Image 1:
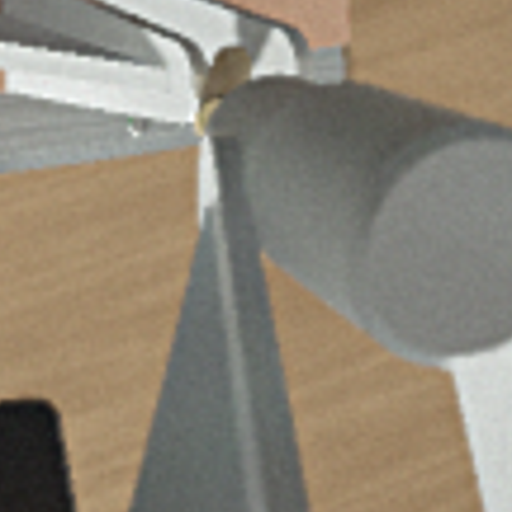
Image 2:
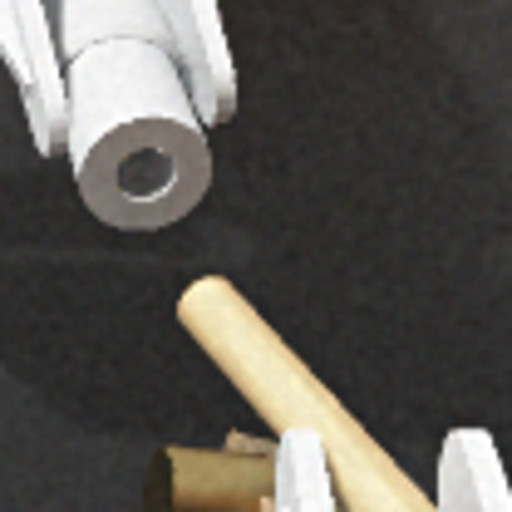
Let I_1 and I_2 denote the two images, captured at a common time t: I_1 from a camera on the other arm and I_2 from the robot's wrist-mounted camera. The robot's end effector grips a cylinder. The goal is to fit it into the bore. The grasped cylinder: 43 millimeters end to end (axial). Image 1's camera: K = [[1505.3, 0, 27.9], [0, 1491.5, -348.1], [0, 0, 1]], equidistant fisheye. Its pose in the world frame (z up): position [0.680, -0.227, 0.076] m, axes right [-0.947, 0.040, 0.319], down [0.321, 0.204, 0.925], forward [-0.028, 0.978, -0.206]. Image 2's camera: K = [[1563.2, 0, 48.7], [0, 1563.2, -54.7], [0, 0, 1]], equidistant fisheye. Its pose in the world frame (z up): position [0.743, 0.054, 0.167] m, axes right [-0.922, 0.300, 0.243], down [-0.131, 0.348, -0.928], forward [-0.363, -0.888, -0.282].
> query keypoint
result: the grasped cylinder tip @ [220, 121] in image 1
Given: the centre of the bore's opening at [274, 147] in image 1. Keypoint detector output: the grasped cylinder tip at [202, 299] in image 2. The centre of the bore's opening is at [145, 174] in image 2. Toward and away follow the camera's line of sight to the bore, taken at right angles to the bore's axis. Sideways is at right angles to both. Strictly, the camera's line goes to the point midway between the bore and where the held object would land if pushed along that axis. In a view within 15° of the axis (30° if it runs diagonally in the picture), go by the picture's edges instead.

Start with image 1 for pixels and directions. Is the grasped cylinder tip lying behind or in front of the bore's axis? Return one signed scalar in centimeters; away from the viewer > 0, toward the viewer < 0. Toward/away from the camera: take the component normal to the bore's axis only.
0.1
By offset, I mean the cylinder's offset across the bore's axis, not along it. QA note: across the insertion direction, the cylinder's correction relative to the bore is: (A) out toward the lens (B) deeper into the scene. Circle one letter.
A
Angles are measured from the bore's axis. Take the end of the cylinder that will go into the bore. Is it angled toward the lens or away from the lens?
Toward the lens
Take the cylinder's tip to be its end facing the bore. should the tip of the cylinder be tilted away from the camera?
yes
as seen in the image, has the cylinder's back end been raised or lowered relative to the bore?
it's been raised.
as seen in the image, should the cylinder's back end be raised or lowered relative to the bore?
it should be lowered.
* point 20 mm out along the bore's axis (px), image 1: [220, 118]
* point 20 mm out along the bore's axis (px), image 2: [182, 284]
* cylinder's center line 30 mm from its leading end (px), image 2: [379, 499]
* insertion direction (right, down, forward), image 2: [-0.13, -0.41, 0.90]
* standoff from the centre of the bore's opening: 2.4 cm
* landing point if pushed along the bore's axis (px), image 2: [155, 166]
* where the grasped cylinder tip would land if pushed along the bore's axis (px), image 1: [285, 156]
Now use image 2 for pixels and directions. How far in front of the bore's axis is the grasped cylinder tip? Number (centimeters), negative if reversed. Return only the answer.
0.1
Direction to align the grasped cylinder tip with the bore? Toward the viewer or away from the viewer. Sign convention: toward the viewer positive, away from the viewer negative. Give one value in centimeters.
-0.1
